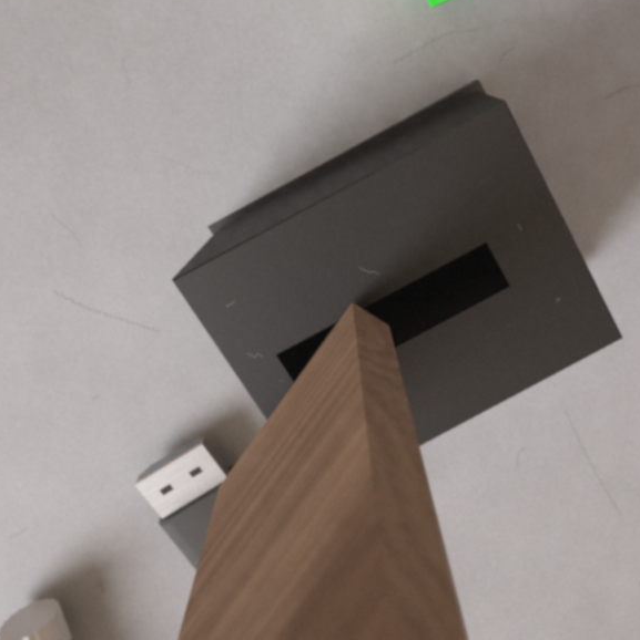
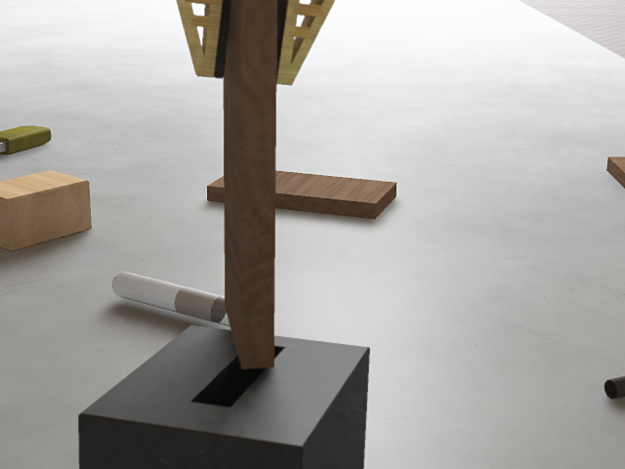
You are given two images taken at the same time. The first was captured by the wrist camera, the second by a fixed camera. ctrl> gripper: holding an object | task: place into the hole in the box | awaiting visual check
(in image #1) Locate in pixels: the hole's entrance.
[394, 320]
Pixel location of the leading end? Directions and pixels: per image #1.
[304, 405]
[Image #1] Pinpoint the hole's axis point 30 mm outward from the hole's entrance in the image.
[400, 422]
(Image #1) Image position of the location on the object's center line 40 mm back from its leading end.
[289, 595]
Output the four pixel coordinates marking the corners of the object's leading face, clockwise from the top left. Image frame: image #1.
[352, 302], [388, 325], [257, 506], [219, 486]
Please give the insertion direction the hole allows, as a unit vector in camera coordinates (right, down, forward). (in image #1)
[-0.11, -0.22, 0.97]
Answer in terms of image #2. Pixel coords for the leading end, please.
[247, 335]
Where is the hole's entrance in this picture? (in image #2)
[241, 372]
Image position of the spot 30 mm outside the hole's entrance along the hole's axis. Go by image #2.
[244, 226]
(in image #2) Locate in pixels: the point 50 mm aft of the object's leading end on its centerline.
[247, 107]
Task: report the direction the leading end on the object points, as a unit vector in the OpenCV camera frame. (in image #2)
[-0.02, 0.95, 0.31]
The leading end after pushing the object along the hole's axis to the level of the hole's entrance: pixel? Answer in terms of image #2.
[247, 342]
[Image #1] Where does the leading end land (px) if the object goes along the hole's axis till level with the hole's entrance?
[305, 400]
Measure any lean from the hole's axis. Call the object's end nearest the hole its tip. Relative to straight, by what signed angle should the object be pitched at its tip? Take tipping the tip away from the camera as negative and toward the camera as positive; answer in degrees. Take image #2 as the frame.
+4°
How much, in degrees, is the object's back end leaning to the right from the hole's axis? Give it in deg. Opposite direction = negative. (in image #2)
-1
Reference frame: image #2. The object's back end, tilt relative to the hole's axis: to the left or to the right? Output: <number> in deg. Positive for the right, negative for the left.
-1
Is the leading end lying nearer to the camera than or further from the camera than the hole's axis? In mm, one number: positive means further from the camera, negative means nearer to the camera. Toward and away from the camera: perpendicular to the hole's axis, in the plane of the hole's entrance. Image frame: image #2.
18.4
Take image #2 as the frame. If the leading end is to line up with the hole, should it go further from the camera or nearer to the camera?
Nearer
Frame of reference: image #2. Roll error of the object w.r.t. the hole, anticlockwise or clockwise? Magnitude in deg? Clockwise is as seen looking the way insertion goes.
Anticlockwise, 26°
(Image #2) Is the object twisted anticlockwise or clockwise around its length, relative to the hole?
Anticlockwise
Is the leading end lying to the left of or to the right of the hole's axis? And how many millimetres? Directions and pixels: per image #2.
Right, 1.2 mm
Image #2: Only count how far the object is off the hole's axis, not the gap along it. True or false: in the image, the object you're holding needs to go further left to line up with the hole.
True
